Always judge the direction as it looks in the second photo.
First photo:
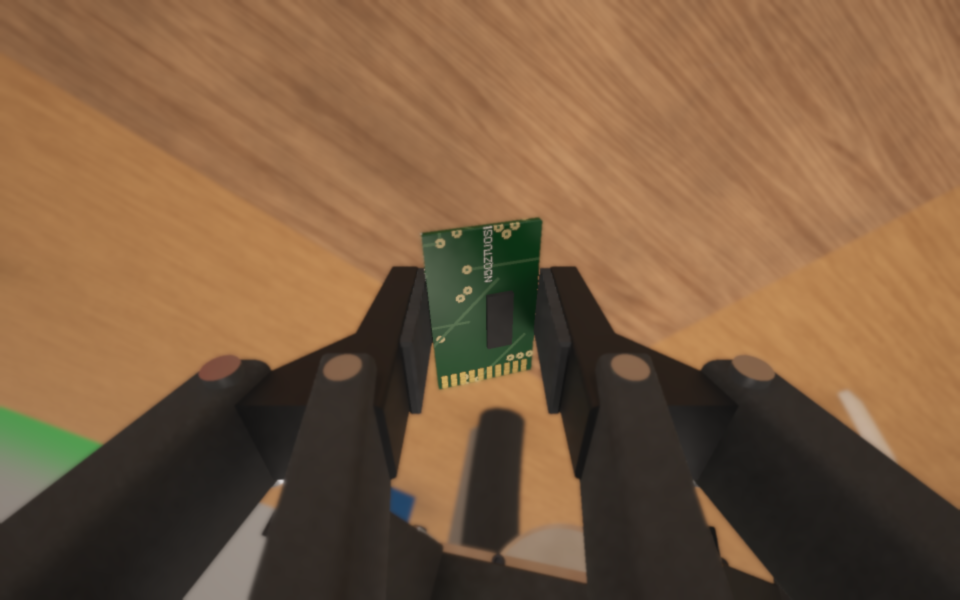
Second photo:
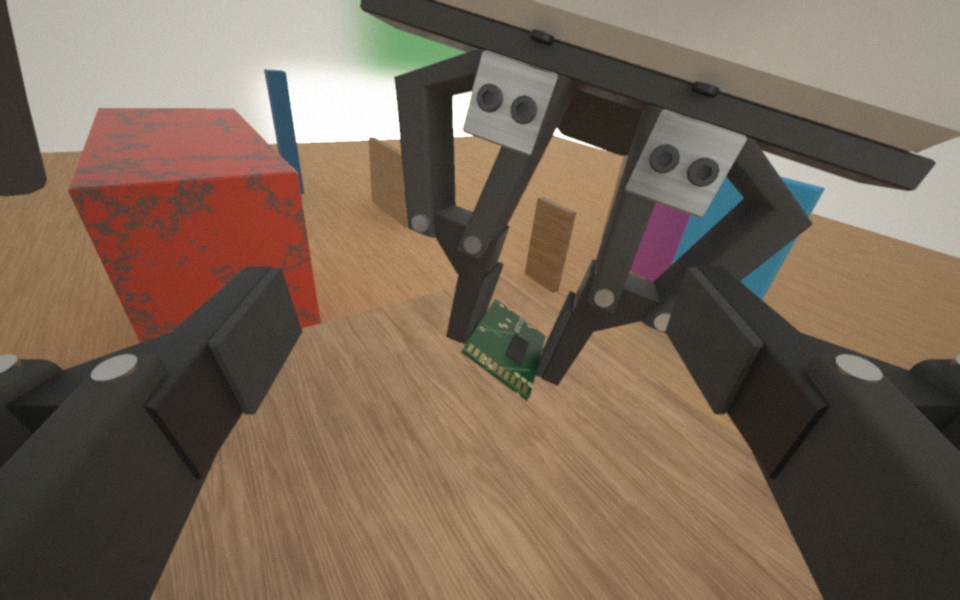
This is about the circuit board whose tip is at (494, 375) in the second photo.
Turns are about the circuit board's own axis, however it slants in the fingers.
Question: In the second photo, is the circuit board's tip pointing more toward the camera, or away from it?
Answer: Toward
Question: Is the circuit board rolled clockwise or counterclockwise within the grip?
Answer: Clockwise
